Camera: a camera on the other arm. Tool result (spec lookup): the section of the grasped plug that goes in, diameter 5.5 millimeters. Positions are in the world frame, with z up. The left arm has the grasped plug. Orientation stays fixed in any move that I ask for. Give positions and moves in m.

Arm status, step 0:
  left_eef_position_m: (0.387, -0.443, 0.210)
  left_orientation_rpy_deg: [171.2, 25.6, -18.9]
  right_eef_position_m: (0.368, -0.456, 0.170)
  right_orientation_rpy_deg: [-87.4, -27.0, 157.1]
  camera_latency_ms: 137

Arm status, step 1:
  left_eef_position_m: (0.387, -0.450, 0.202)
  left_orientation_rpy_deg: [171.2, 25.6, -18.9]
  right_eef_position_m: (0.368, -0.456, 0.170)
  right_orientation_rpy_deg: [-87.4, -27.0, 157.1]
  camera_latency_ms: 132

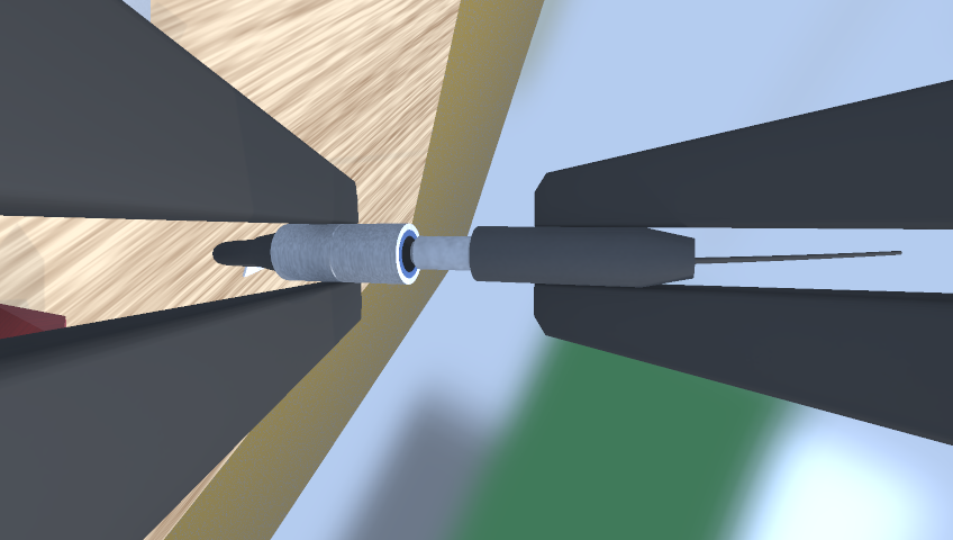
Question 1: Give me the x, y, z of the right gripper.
(0.368, -0.456, 0.170)
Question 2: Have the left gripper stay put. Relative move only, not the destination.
(0.000, 0.000, 0.000)
